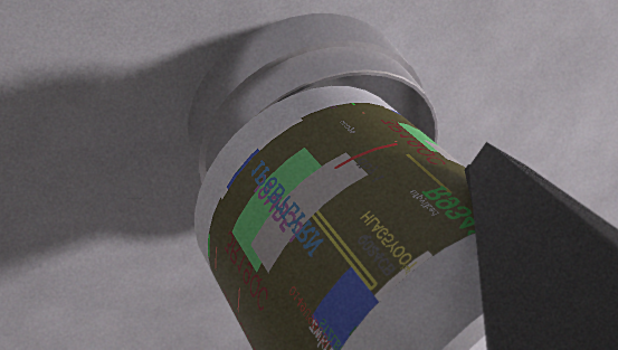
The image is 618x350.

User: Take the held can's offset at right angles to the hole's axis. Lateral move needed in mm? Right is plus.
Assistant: 9.6 mm

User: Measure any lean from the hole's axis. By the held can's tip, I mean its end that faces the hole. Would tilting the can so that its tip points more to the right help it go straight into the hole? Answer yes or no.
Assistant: yes

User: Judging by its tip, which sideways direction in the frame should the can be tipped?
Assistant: Right

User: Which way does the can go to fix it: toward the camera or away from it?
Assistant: Away from the camera, 12.6 mm.

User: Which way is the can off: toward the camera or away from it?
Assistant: Toward the camera, 12.6 mm.

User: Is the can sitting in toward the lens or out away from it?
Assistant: in

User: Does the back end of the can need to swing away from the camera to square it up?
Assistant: Yes
